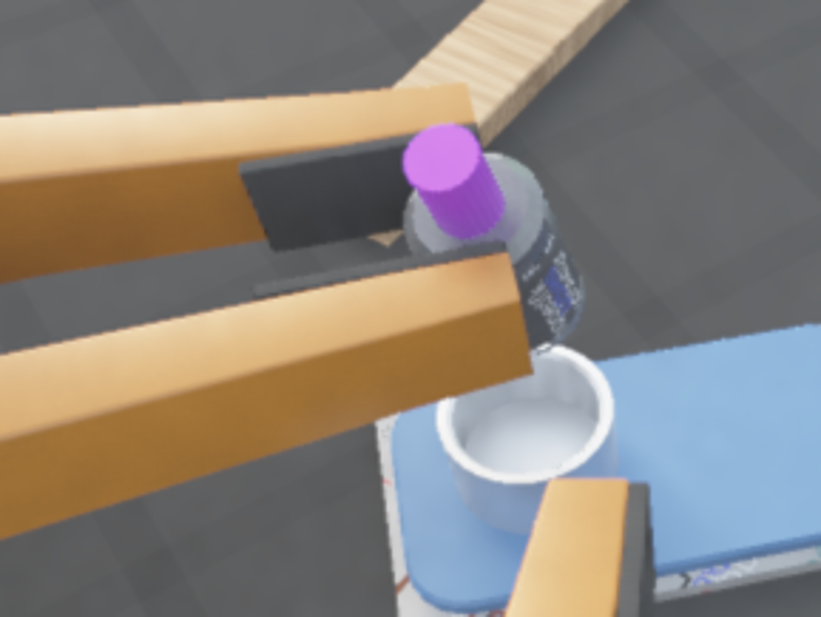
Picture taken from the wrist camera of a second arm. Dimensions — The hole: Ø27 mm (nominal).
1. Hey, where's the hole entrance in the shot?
[525, 410]

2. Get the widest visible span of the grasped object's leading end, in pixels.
102

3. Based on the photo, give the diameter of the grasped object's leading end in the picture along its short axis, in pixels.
88

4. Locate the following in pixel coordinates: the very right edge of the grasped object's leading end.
[574, 294]

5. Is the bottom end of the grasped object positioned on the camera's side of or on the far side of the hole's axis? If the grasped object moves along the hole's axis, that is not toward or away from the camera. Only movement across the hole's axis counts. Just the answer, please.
far side

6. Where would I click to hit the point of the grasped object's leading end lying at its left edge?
[476, 321]

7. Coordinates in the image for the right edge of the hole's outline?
[598, 397]

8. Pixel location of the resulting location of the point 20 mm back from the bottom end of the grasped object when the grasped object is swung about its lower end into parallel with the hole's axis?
[508, 217]

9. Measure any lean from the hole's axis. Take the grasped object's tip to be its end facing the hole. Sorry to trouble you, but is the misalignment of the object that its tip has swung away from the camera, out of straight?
Yes

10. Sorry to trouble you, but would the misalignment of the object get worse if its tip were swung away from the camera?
Yes

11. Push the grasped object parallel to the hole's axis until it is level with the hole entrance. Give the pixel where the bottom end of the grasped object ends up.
[543, 400]

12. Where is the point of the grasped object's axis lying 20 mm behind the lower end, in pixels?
[489, 242]

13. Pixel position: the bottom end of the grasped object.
[525, 307]

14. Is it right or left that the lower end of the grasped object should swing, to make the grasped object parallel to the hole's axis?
left

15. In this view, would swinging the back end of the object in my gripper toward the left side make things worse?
Yes

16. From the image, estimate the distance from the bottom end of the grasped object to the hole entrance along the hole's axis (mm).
24.8

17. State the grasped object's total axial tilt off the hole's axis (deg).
15
